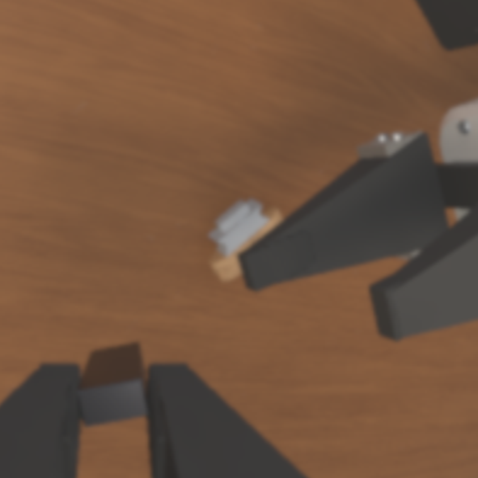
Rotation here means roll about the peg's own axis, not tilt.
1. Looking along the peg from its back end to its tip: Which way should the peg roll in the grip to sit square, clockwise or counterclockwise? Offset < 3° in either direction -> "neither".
clockwise
